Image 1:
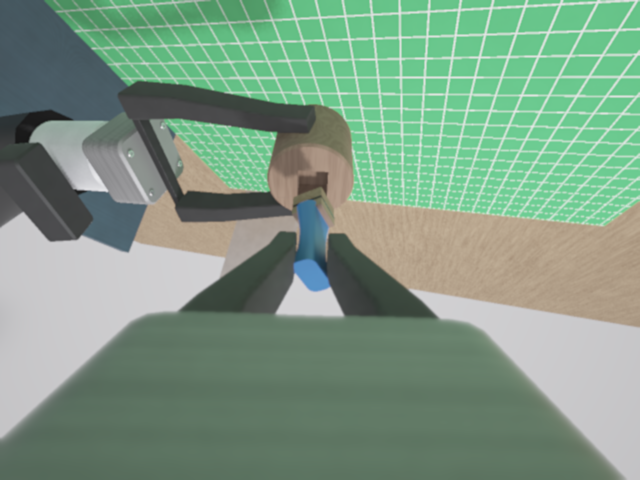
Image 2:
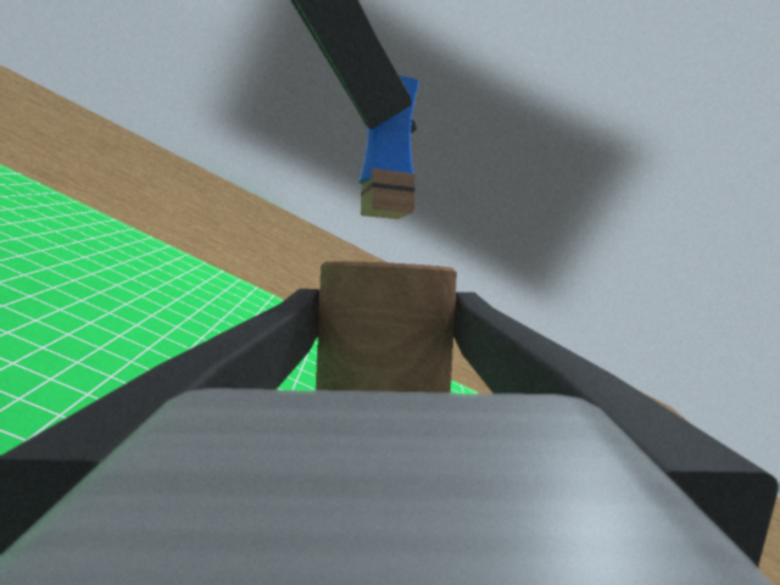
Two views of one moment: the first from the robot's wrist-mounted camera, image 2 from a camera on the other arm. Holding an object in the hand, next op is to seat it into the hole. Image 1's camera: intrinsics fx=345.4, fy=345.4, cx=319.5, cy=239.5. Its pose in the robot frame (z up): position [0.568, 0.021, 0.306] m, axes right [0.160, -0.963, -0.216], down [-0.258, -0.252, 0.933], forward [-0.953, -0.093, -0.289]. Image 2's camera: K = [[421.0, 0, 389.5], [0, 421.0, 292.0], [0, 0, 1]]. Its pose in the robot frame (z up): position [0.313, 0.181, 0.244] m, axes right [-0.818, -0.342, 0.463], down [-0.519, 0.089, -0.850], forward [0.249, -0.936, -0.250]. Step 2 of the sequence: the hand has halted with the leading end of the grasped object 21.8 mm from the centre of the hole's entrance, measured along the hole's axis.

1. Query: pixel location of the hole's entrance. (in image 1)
[312, 184]
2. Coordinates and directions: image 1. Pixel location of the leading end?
[314, 202]
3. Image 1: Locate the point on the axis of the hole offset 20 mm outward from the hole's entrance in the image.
[310, 204]
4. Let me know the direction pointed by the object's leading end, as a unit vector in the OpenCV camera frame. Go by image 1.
[0.01, -0.70, 0.71]
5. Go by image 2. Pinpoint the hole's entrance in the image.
[390, 265]
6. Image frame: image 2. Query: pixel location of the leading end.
[386, 214]
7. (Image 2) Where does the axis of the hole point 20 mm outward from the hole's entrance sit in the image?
[392, 218]
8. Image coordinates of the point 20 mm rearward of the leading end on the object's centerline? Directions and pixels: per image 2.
[387, 167]
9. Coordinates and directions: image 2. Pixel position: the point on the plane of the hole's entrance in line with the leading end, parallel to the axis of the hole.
[383, 265]
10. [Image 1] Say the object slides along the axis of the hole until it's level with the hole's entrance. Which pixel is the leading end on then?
[315, 180]
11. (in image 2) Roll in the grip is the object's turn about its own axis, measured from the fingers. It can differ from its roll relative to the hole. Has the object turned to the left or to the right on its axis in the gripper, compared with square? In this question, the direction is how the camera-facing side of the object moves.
right
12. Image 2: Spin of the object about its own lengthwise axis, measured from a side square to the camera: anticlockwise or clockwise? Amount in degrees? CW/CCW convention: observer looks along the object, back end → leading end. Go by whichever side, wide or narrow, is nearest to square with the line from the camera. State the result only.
19 deg anticlockwise
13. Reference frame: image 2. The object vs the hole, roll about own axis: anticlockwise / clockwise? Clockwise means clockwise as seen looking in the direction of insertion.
anticlockwise
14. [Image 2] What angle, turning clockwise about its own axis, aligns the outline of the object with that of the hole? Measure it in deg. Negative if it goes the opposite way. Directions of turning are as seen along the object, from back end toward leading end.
27
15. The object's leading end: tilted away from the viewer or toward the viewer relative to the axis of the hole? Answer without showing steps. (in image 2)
toward
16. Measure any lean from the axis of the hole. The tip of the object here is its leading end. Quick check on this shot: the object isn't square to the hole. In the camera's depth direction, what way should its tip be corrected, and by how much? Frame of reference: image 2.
Away from the camera, 2°
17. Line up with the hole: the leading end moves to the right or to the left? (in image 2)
right
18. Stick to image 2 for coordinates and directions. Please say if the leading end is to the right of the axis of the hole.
no
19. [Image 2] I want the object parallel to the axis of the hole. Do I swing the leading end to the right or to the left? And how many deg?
1 deg left
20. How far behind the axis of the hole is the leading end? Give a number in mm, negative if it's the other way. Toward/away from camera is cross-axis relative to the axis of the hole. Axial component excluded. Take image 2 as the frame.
2.5
